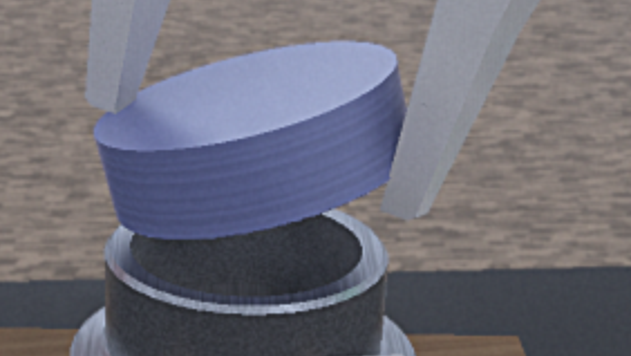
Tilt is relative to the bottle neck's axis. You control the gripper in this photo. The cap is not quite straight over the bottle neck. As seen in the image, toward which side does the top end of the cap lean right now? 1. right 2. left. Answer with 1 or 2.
2
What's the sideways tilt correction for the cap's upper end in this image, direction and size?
Right, 15°
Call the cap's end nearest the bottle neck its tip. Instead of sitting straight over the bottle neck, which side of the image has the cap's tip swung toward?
Right
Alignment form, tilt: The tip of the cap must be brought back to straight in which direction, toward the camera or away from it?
The tip must be brought back 3° away from the camera.
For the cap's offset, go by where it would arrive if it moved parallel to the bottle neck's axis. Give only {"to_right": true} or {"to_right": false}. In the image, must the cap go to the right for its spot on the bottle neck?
{"to_right": false}
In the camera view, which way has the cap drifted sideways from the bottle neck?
To the right
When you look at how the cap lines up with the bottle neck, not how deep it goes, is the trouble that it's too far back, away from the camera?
Yes
